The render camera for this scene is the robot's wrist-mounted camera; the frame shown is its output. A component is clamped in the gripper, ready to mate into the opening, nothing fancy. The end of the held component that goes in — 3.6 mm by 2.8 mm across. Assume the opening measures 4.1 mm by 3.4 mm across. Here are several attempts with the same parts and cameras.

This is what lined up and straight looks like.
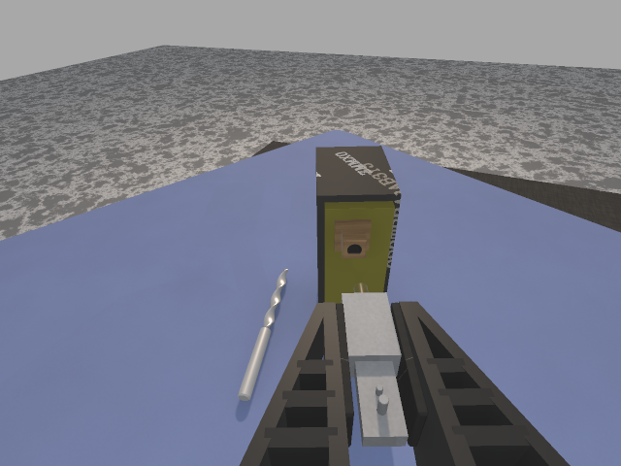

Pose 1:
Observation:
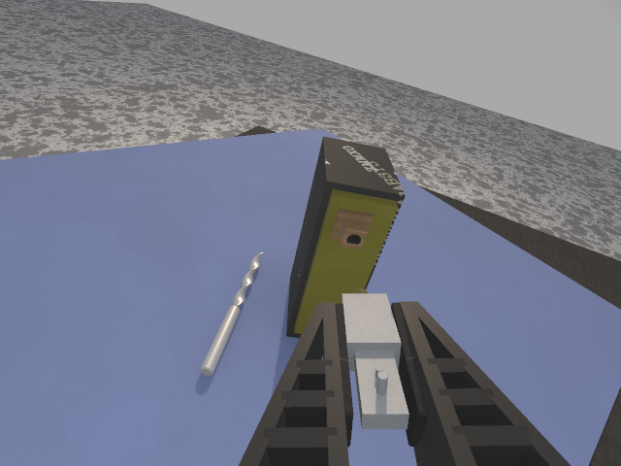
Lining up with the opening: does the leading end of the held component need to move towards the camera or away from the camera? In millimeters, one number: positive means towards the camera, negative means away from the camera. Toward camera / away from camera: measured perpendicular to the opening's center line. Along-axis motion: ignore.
3
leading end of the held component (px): (361, 293)
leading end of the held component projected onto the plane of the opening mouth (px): (354, 247)
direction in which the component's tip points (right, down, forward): [0.03, -0.41, 0.91]

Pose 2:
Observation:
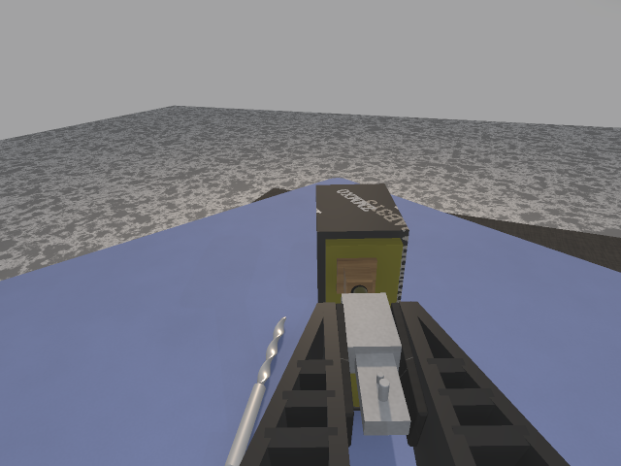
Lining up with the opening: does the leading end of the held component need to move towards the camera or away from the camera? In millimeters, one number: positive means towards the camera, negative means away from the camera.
0
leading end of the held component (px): (360, 291)
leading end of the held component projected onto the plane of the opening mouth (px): (360, 291)
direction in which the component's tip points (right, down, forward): [0.01, -0.46, 0.89]

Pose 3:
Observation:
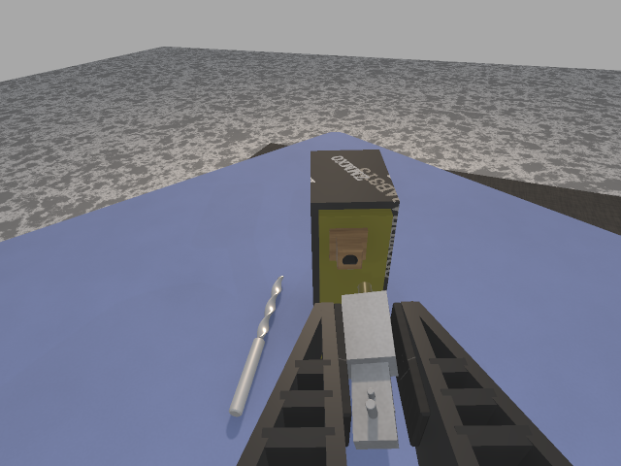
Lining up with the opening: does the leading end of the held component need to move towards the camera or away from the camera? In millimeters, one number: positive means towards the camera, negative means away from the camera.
1
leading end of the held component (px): (364, 286)
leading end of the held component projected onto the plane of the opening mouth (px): (360, 263)
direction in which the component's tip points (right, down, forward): [0.06, -0.63, 0.77]

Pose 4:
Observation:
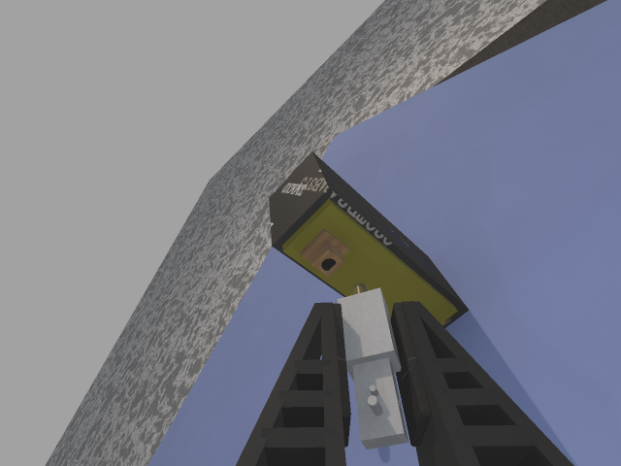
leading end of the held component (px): (360, 287)
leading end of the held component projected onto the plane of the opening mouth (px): (350, 262)
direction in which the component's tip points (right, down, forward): [0.00, -0.59, 0.81]

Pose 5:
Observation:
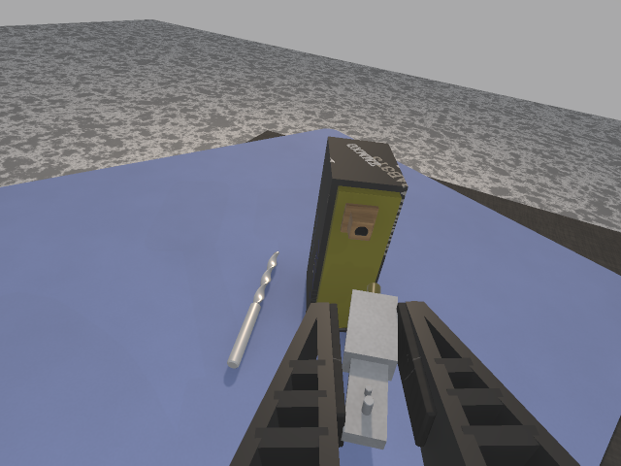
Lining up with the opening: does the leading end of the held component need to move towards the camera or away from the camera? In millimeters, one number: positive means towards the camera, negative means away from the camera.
-1
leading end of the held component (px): (373, 287)
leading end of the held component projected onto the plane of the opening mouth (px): (362, 228)
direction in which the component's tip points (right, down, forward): [0.19, -0.61, 0.77]

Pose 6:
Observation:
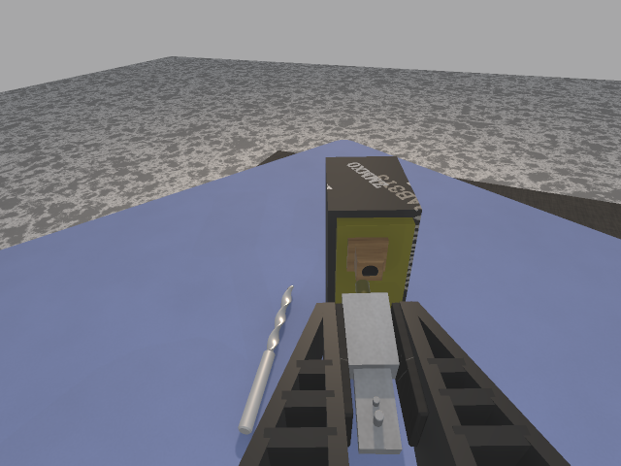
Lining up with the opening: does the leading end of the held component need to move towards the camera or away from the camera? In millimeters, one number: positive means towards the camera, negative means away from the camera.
0
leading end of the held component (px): (362, 283)
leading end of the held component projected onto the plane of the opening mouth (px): (360, 273)
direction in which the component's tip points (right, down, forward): [0.01, -0.72, 0.69]

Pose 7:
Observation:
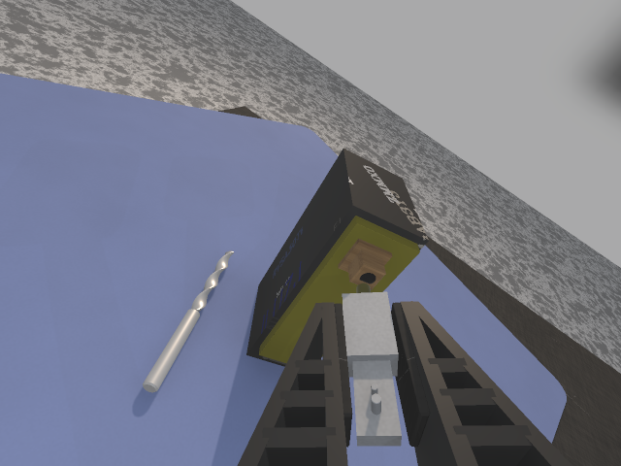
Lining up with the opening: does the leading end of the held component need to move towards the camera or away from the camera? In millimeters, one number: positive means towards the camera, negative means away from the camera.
0
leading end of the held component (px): (363, 287)
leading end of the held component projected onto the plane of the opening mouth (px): (362, 280)
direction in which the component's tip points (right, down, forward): [0.05, -0.59, 0.81]
